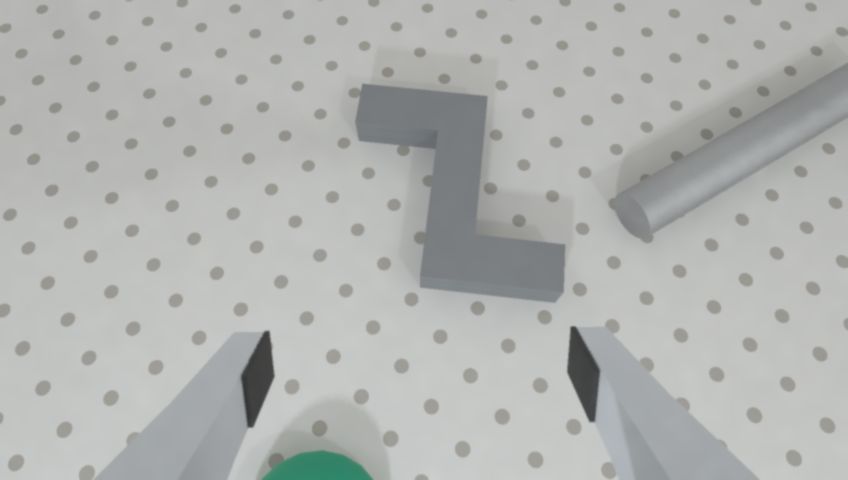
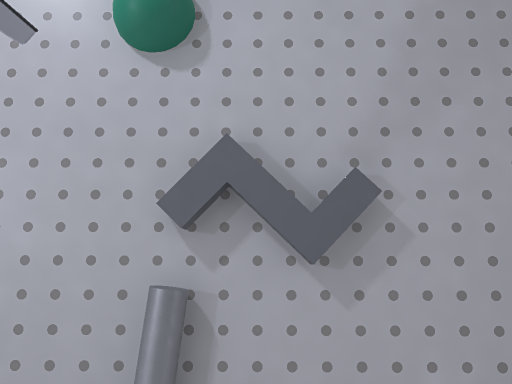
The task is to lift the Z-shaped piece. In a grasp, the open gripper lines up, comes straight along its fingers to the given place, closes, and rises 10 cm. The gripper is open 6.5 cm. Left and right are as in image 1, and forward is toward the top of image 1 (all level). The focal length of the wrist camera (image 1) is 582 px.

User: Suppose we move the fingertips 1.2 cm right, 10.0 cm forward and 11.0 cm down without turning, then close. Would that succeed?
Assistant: Yes.

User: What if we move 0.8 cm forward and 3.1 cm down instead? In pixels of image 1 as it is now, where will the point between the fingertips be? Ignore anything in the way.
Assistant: (420, 342)

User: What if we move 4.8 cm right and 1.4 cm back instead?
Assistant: (647, 419)

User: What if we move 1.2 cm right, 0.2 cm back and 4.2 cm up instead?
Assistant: (499, 315)

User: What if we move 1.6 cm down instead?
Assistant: (420, 362)
